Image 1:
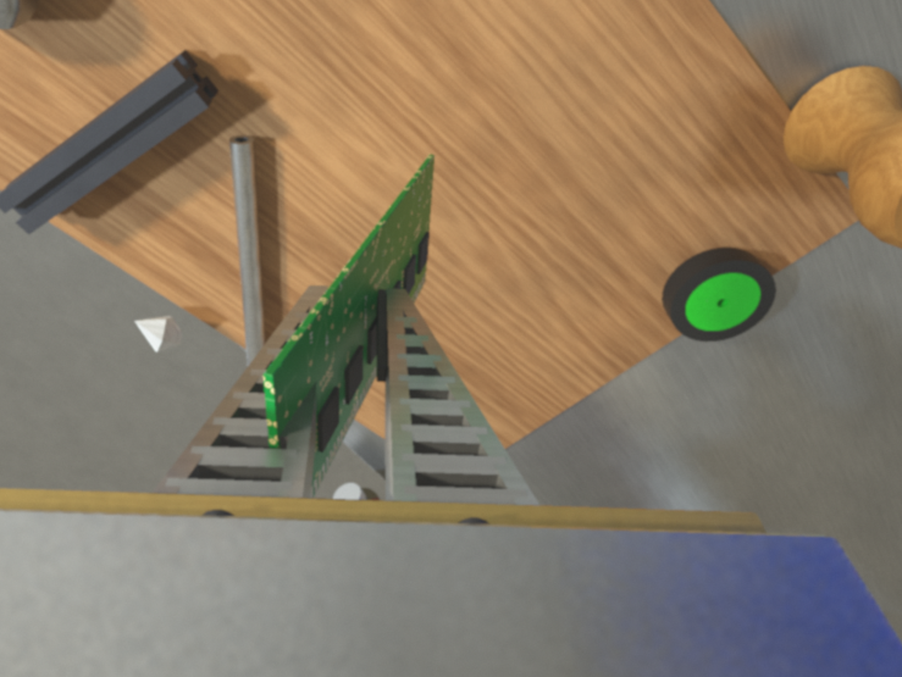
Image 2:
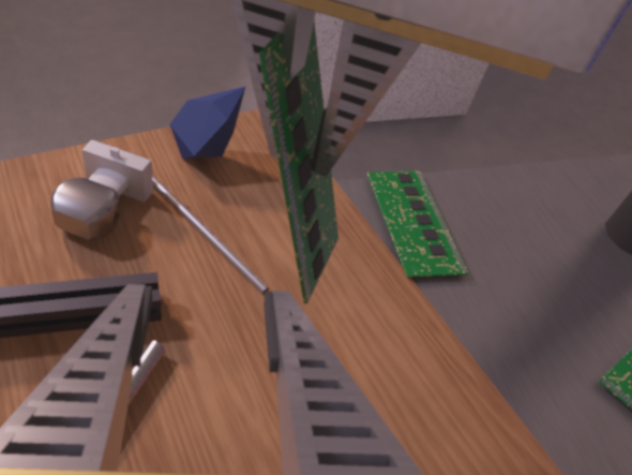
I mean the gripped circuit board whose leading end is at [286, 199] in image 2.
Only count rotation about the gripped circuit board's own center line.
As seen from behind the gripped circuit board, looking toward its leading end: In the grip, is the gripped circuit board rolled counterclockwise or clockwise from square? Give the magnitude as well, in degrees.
Clockwise, 19 deg
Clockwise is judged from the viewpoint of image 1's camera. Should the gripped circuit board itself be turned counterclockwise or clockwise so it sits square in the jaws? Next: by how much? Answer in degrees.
Counterclockwise, 19 deg
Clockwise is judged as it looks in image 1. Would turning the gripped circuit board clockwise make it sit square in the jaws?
No
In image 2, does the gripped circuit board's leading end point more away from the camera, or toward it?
Toward
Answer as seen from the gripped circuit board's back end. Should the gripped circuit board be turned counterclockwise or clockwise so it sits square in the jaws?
Counterclockwise
